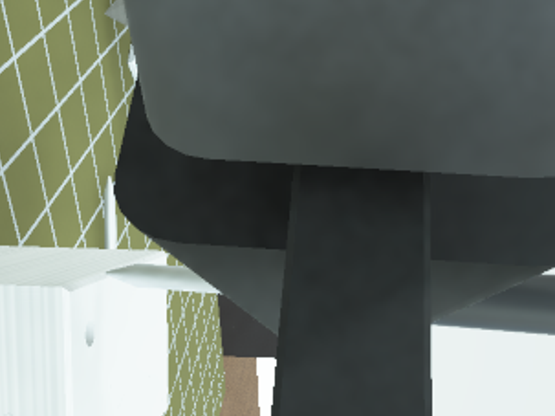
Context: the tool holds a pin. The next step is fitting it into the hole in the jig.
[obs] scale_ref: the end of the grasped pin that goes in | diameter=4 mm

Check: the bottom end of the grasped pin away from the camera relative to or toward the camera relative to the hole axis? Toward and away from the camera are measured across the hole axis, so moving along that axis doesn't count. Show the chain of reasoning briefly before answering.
Tip at [106, 273], hole at [90, 333]
Gap along the axis ≈ 1.2 mm
Pushed straight in, it lands at [99, 272]
Its miss has a component of 7.1 px away from the camera
Scale that way ≈ 2.0 px/mm
Offset = 7.1 / 2.0 = 3.6 mm
Final answer: Away
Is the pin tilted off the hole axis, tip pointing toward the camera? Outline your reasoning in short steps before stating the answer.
If it were straight, the pin would be seen about 72° from end-on
It's seen about 59° from end-on
Its rear end leans 72 - 59 = 13° toward the camera, so its tip points away from the camera
Final answer: No
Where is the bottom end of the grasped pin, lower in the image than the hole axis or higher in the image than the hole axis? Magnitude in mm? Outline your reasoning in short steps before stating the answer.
Tip at [106, 273], hole at [90, 333]
Gap along the axis ≈ 1.2 mm
Pushed straight in, it lands at [99, 272]
Its miss has a component of 60.9 px up in the image
Scale that way ≈ 6.02 px/mm
Offset = 60.9 / 6.02 = 10.1 mm
Final answer: 10.1 mm higher
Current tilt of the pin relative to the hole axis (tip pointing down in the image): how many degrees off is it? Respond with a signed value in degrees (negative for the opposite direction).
-2
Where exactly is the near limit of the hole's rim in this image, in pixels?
[85, 333]
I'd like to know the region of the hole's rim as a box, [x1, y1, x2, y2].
[85, 320, 94, 346]
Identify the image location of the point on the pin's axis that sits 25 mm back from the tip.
[244, 282]
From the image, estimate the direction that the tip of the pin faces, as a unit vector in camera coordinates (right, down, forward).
[-0.94, -0.09, 0.34]
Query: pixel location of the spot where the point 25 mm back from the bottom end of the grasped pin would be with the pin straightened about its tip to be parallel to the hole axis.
[253, 278]
